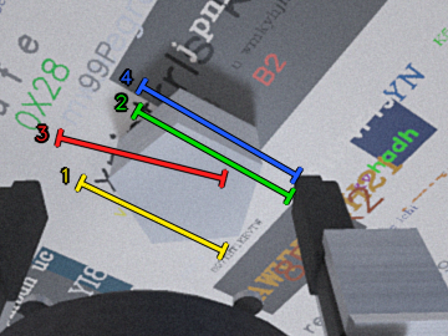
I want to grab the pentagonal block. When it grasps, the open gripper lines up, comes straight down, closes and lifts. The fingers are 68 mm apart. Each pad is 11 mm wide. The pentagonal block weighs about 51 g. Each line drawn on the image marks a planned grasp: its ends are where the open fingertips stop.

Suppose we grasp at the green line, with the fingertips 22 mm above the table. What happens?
It's held firmly, and lifts cleanly.
